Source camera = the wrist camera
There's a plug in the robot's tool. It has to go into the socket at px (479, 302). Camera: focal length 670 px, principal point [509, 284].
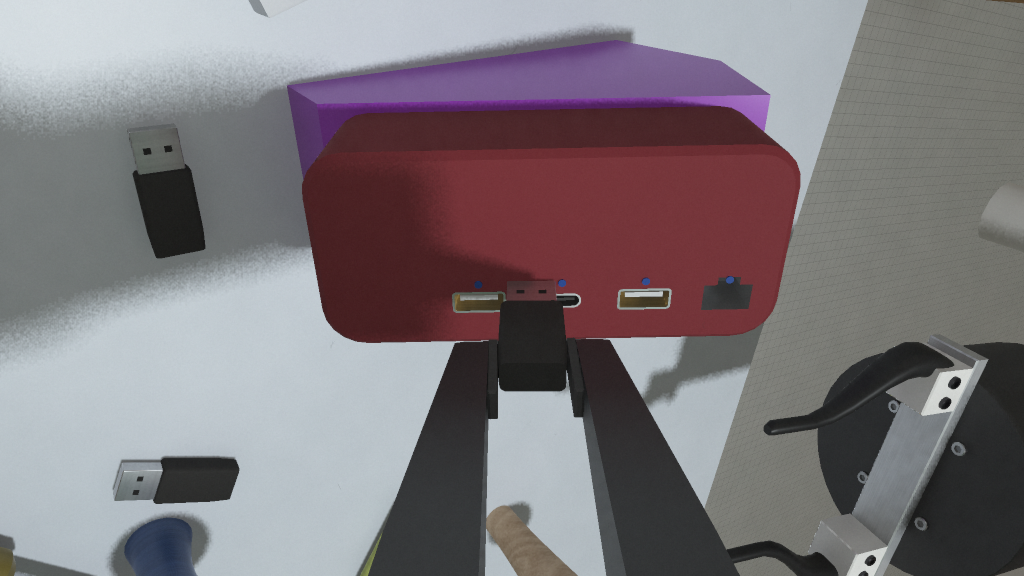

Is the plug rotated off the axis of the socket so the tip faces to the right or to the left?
right

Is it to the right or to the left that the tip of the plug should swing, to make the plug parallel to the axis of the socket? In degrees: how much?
left, 2°

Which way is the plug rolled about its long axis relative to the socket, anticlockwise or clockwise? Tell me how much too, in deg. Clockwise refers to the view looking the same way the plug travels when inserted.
0°

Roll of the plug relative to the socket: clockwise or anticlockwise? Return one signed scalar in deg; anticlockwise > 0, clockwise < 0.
0

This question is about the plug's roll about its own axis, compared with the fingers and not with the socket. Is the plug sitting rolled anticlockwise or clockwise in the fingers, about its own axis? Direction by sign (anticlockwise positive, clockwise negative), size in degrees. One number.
0

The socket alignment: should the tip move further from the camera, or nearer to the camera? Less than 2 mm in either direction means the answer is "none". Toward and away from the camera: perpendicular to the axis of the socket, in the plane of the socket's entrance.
further

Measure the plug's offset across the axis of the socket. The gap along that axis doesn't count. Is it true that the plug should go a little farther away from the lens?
Yes

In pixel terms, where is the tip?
[531, 288]

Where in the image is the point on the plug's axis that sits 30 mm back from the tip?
[532, 358]

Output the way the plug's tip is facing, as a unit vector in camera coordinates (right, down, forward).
[0.02, -0.49, 0.87]

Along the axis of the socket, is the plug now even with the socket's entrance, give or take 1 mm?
yes

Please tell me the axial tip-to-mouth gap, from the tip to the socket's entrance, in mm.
0.3 mm

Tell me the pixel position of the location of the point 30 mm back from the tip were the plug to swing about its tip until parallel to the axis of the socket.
[536, 357]

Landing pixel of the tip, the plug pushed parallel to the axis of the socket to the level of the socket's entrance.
[531, 287]
